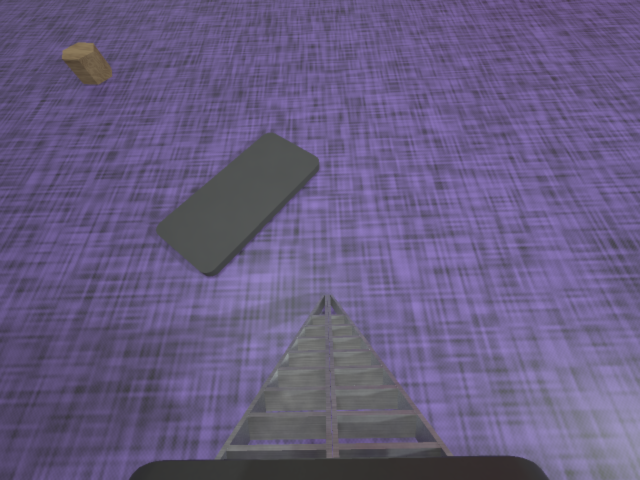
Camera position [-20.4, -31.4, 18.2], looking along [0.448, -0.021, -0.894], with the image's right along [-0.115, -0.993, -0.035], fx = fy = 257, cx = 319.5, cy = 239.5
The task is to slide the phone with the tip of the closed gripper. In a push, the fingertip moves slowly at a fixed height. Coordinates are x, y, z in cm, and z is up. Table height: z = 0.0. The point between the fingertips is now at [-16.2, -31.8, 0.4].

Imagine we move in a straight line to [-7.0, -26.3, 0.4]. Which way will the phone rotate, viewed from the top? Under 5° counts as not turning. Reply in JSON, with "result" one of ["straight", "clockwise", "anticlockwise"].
{"result": "straight"}

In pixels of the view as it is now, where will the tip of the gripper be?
[250, 200]

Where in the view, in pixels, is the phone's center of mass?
[244, 195]

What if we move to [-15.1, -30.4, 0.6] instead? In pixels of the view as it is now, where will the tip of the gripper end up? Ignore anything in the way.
[305, 286]

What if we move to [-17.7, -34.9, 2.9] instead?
[383, 308]
